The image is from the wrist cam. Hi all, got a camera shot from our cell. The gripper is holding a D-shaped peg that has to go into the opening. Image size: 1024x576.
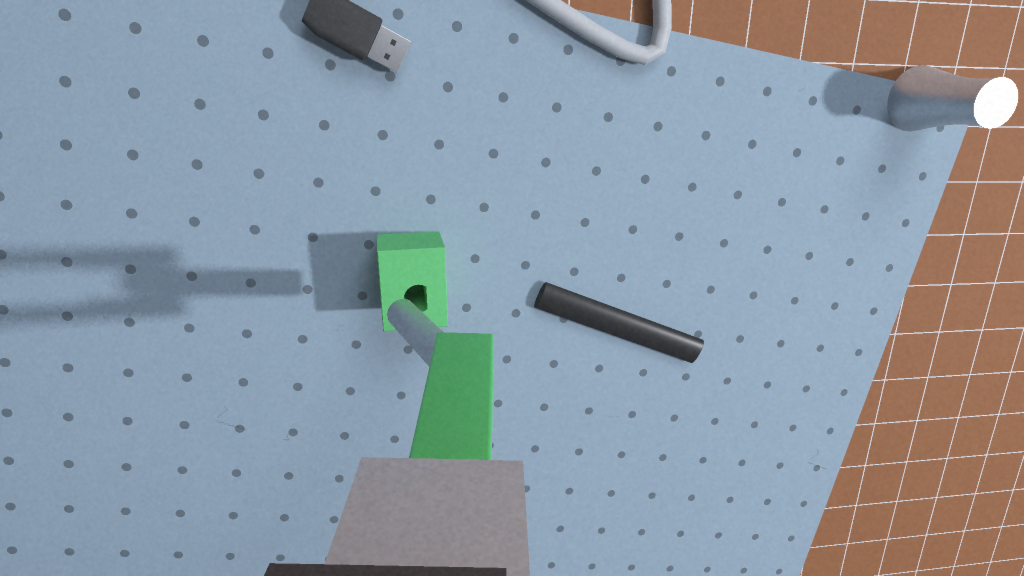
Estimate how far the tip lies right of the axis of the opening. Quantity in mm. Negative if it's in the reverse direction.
-6.6

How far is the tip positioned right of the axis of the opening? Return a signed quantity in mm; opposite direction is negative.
-6.6

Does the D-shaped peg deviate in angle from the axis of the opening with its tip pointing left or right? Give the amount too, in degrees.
left, 15°

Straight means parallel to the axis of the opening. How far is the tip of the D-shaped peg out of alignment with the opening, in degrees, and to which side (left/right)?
15 degrees, left

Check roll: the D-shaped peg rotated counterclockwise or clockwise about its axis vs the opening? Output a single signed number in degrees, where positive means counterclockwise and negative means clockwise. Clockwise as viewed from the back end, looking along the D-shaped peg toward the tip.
-2
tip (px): (401, 313)
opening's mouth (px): (418, 298)
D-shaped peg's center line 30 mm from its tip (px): (430, 342)
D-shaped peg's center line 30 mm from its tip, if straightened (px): (404, 346)
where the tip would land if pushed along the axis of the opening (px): (400, 300)
